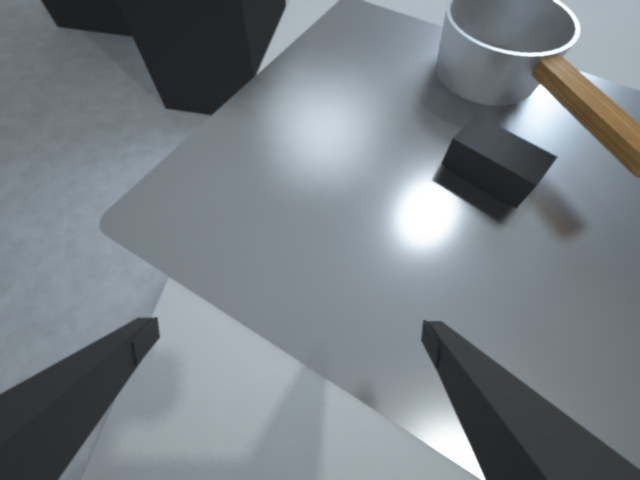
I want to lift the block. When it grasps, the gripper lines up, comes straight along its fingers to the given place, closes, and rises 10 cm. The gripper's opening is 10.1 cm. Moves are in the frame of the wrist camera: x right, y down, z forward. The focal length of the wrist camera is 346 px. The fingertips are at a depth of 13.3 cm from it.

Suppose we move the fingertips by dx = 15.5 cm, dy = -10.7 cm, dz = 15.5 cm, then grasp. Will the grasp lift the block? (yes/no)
yes

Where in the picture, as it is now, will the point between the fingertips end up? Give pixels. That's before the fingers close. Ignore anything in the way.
(492, 152)

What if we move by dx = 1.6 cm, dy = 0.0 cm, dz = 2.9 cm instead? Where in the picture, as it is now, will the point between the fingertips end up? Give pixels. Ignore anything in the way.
(330, 313)

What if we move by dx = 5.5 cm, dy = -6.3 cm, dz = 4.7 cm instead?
(403, 183)

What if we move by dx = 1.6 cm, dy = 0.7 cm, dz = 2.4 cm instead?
(330, 329)

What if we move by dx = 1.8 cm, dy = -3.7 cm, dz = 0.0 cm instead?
(338, 232)

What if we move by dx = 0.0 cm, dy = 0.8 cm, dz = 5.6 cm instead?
(299, 316)

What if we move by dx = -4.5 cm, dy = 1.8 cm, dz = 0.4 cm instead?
(177, 372)

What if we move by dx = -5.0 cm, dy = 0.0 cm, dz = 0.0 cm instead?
(160, 329)

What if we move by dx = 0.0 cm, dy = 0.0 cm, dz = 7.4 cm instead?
(301, 297)
